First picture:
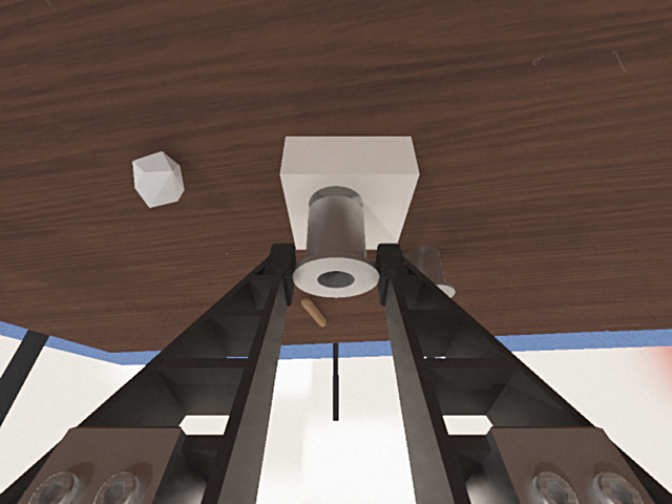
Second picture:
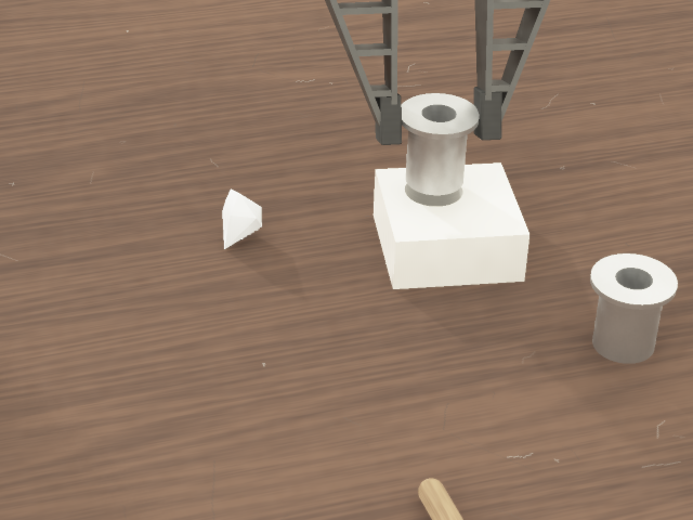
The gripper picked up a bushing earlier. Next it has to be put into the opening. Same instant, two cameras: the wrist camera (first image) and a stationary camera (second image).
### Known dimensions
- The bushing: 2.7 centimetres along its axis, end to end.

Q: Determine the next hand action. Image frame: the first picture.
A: It's lined up and straight, so guide it straight in.
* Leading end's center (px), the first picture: (335, 214)
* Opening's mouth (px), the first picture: (335, 205)
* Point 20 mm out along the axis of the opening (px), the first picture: (335, 249)
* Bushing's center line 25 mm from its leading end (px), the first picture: (335, 273)
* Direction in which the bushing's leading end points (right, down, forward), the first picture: [0.00, -0.84, 0.54]
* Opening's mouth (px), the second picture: (433, 190)
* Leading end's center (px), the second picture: (434, 179)
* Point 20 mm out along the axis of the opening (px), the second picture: (437, 142)
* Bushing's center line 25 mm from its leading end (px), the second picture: (438, 119)
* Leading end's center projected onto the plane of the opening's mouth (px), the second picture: (433, 190)
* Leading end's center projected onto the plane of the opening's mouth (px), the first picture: (335, 205)
